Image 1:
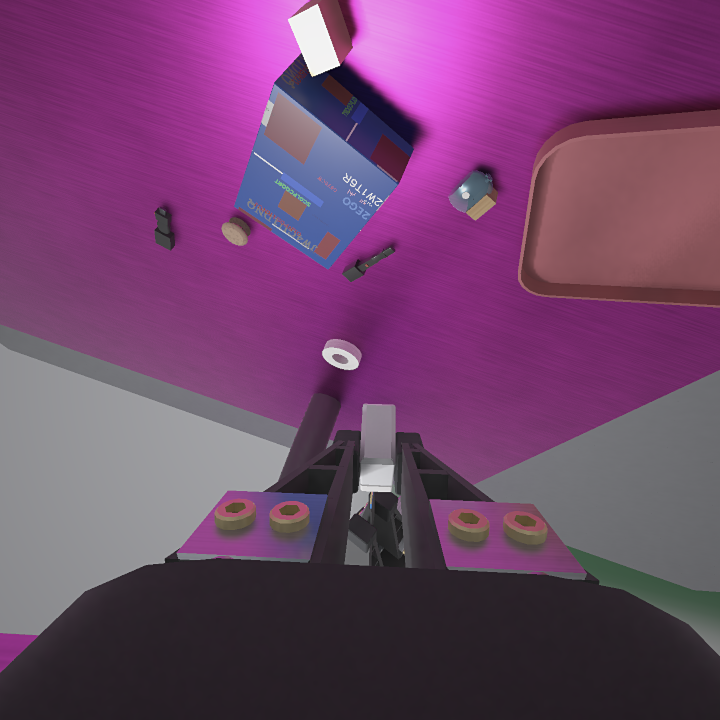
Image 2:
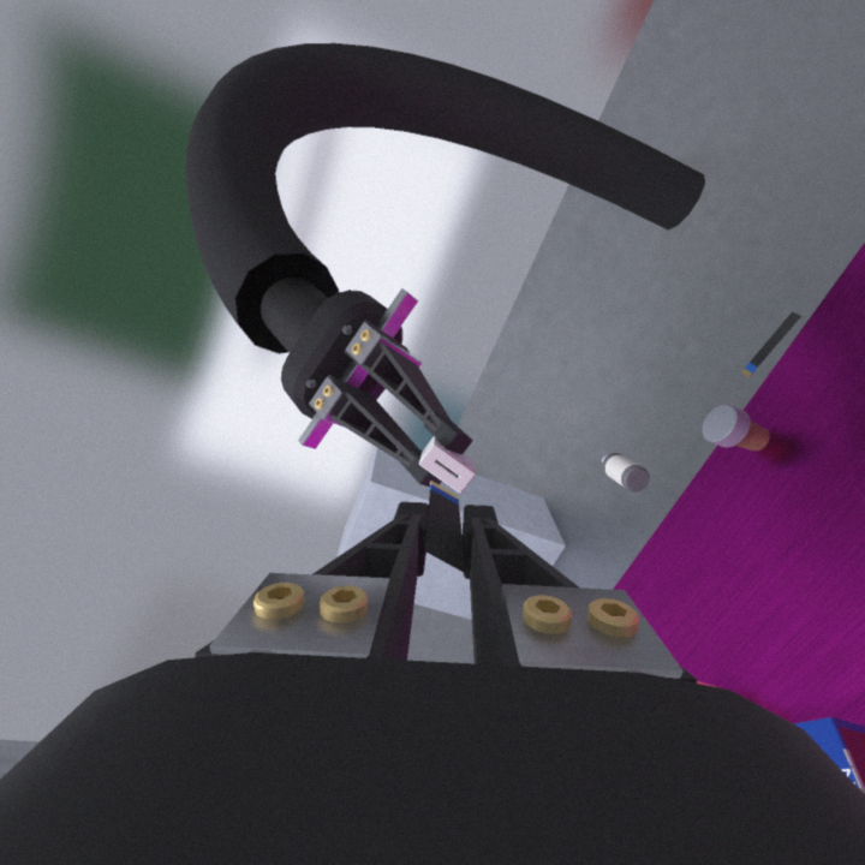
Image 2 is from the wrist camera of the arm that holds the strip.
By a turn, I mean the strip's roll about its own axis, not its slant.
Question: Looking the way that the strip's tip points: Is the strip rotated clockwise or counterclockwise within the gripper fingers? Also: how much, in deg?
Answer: clockwise, 28°
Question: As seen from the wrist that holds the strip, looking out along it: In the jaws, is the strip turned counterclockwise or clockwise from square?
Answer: clockwise
